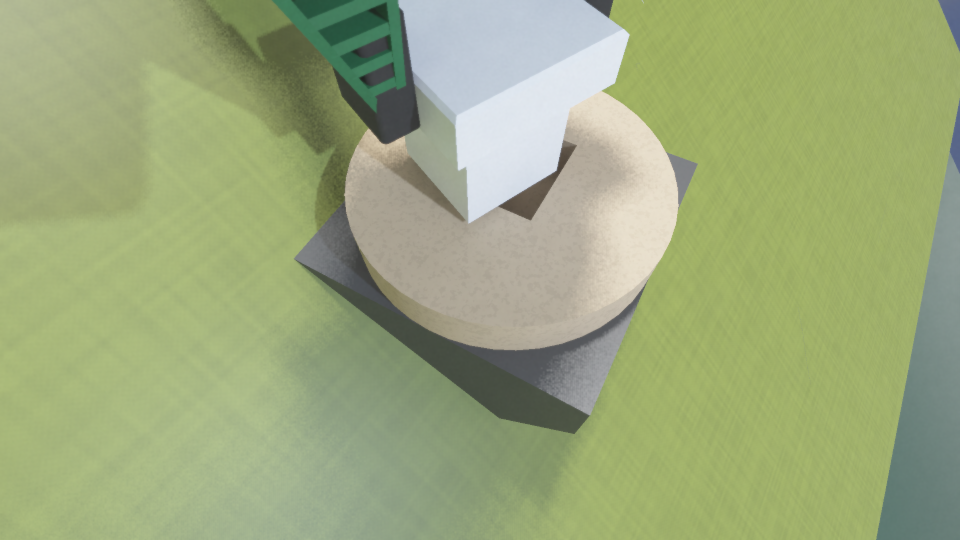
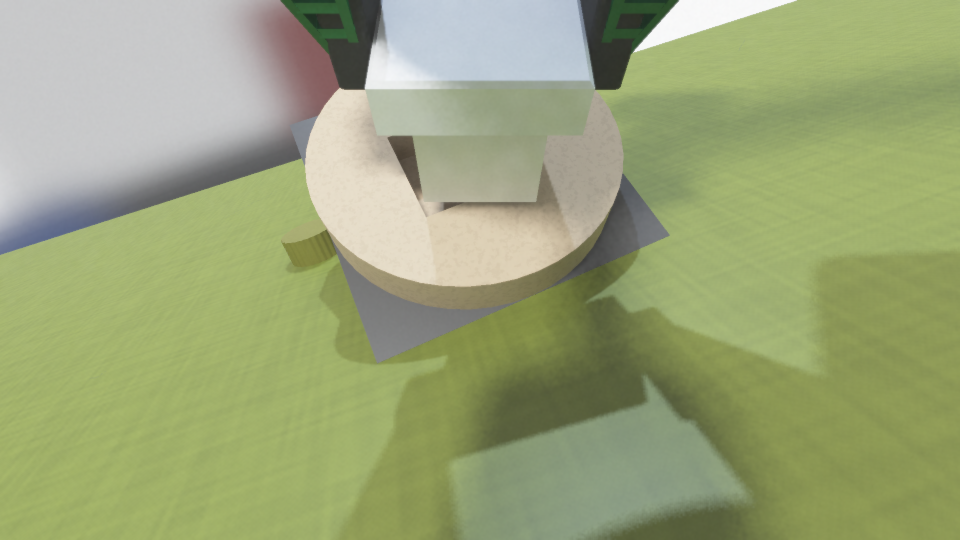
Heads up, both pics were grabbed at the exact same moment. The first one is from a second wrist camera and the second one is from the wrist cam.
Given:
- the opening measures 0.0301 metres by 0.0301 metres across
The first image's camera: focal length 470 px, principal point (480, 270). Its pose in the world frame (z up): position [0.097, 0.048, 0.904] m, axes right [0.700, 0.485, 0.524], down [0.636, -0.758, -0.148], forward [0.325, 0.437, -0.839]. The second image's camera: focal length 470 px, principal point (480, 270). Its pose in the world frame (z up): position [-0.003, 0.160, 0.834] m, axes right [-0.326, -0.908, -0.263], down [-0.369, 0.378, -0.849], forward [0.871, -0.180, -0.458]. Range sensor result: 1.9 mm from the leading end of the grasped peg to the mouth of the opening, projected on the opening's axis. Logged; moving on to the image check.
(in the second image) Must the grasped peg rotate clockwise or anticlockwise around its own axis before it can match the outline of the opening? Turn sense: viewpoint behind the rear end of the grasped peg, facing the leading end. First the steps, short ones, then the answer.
Across its leading end, its midline runs from (426, 159) to (533, 159)
Matched to the opening, that would run from (430, 176) to (527, 142)
So it's rolled about 25° clockwise
Answer: Anticlockwise
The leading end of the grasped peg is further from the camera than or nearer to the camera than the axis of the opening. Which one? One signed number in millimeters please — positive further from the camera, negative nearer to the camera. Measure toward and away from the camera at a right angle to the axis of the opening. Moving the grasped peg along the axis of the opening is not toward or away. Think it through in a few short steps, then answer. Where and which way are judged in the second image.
The second image: leading end at (479, 159), opening at (456, 157)
The first image: leading end at (481, 161), opening at (505, 161)
Let g be the gap along the axis, d the offset away from the second image's camera, and s the offset to the right in the second image
s ≈ 6.6 mm
In the second image it looks -1.0 mm out along the axis: 0.65 g + 0.76 d - 0.03 s = -1.0
In the first image it looks -0.5 mm out along the axis: 0.69 g - 0.53 d - 0.5 s = -0.5
Solving: g = 2.0 mm, d = -2.7 mm
Answer: -2.7
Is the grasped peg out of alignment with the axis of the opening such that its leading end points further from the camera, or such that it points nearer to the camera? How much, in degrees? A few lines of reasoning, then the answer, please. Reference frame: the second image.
If it were straight, the grasped peg would be seen about 40° from end-on
It's seen about 42° from end-on
Its rear end leans 42 - 40 = 2° further from the camera, so its leading end points nearer to the camera
Answer: Nearer, 2 degrees
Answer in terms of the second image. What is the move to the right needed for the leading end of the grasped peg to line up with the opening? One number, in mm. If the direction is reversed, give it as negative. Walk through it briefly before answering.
Leading end at (479, 159), opening at (456, 157)
Gap along the axis ≈ 1.9 mm
Pushed straight in, it lands at (480, 163)
Its miss has a component of 23.6 px to the right
Scale that way ≈ 3.6 px/mm
Offset = 23.6 / 3.6 = 6.6 mm
Answer: -6.6
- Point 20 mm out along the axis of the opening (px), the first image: (509, 102)
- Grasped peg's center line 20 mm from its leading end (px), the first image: (481, 103)
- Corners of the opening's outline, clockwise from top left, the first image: (484, 110), (577, 145), (530, 220), (430, 177)
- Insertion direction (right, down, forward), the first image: [0.01, 0.50, 0.86]
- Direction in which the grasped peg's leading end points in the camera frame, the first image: [0.00, 0.48, 0.88]
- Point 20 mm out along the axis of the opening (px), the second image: (451, 101)
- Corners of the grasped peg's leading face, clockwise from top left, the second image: (429, 120), (530, 120), (536, 202), (423, 202)
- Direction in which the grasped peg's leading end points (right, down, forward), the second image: [0.00, 0.48, 0.88]
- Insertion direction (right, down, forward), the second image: [0.01, 0.45, 0.89]
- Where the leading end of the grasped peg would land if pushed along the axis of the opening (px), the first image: (481, 166)
